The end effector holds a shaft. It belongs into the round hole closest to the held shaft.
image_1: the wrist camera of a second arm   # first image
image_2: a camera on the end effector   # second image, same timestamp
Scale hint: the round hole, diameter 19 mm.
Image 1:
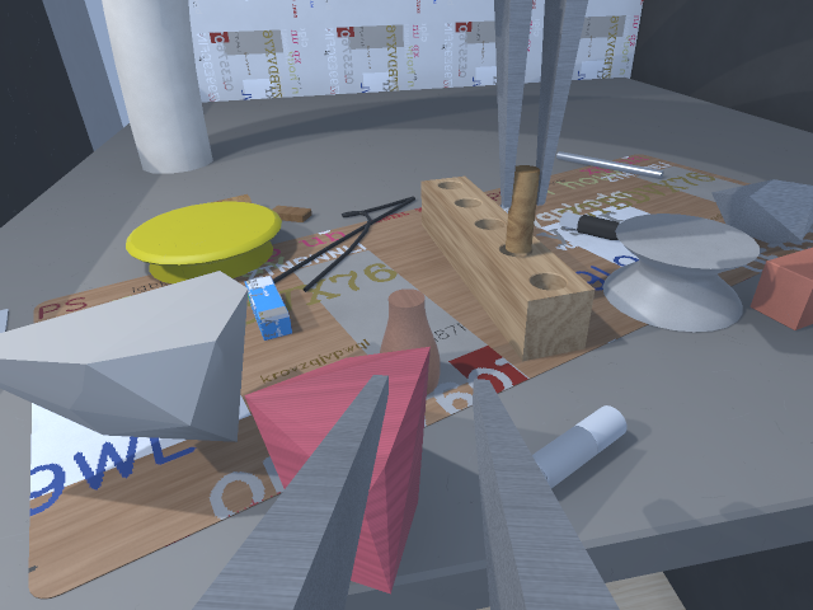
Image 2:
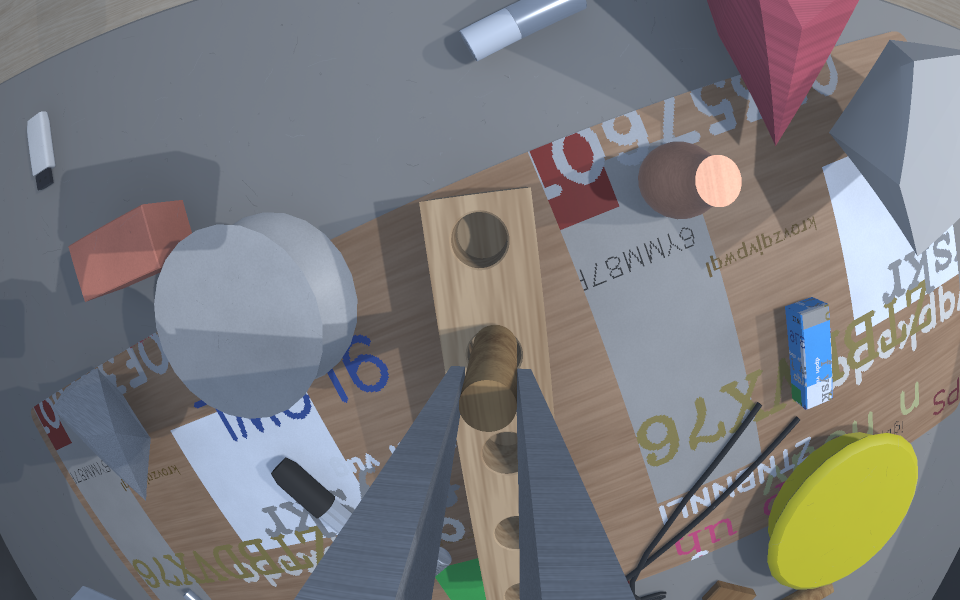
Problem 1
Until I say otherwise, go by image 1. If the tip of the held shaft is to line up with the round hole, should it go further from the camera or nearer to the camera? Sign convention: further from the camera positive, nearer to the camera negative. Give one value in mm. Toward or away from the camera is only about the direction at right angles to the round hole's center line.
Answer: +4.5
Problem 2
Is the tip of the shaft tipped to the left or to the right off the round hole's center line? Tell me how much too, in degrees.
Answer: 1° left
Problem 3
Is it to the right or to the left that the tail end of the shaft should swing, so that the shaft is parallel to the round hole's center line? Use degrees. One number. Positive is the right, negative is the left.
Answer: -1
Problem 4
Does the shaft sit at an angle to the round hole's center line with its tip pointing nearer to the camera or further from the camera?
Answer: Nearer
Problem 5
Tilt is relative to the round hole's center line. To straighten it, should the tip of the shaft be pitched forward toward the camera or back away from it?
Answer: The tip should be pitched back away from the camera.
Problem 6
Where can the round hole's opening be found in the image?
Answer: (516, 249)
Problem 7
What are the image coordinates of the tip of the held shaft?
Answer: (518, 248)
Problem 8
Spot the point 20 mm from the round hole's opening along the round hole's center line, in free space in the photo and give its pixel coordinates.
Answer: (518, 217)
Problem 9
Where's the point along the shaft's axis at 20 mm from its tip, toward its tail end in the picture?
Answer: (521, 215)
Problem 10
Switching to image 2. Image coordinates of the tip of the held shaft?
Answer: (495, 345)
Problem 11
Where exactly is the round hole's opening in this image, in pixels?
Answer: (494, 355)
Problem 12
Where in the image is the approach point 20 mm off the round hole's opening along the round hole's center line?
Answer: (493, 377)
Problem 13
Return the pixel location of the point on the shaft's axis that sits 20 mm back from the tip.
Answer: (492, 367)
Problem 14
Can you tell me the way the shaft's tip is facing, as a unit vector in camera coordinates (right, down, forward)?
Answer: [0.07, -0.25, 0.97]
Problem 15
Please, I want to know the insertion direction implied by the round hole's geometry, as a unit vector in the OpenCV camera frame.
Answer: [0.05, -0.23, 0.97]
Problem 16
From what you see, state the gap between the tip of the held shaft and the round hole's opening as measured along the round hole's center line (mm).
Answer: 2.9
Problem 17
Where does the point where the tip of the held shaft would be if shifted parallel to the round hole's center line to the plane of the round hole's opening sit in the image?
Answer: (495, 342)
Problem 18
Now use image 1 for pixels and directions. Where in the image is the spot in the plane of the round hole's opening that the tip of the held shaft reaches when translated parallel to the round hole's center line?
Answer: (517, 252)
